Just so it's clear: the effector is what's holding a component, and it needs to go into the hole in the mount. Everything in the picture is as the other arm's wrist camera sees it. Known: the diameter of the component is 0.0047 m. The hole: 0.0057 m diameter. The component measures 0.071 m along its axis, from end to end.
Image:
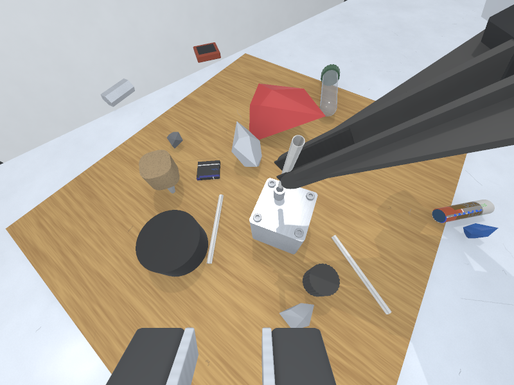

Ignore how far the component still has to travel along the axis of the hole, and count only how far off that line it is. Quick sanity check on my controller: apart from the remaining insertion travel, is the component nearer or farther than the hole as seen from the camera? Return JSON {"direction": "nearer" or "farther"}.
{"direction": "nearer"}
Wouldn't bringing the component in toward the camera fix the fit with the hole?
No
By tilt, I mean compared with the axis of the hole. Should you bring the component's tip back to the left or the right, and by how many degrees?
The right, 2.9°
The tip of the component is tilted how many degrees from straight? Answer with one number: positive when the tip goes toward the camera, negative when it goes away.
-17.4°
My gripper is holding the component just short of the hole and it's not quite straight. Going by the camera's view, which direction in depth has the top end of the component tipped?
Toward the camera
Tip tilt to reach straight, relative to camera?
17.4° toward the camera.
